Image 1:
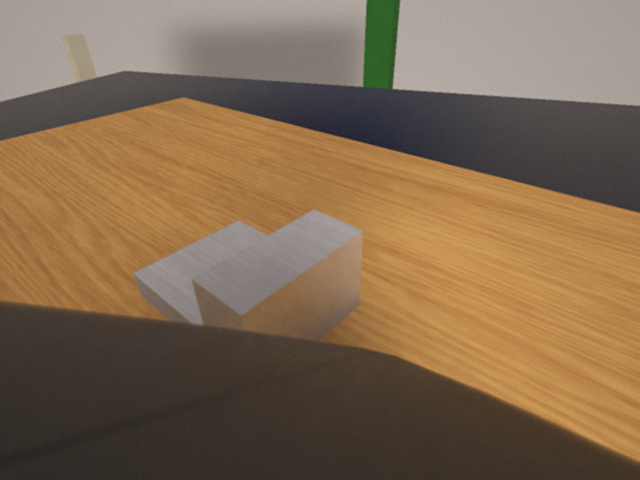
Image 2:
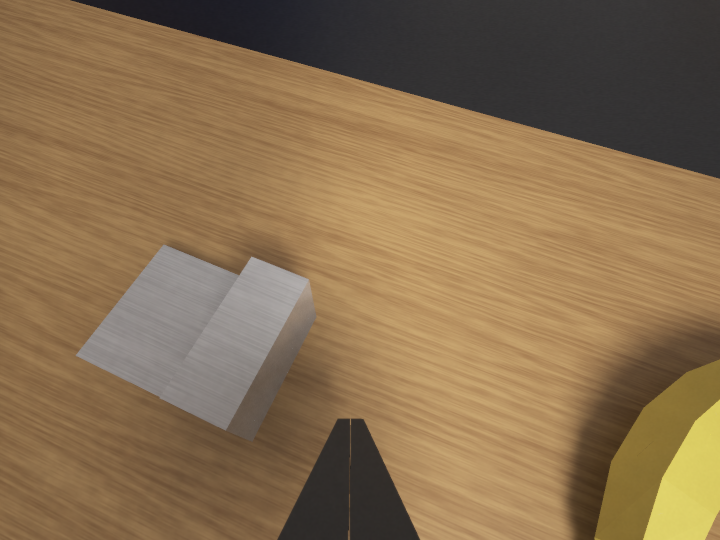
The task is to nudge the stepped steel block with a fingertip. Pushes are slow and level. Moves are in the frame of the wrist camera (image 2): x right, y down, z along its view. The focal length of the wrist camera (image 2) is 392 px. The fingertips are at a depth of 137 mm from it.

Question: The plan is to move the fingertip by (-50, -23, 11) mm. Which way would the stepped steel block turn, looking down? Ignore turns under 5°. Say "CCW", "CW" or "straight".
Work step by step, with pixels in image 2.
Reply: The push goes from (350, 428) to (218, 355).
In image 2, it goes mostly left.
The center of mass is at (220, 338). Projected to the push's height, it's at (210, 327).
The push's line passes below the center of mass.
Pushing left, below the center of mass, turns it clockwise.
Answer: CW
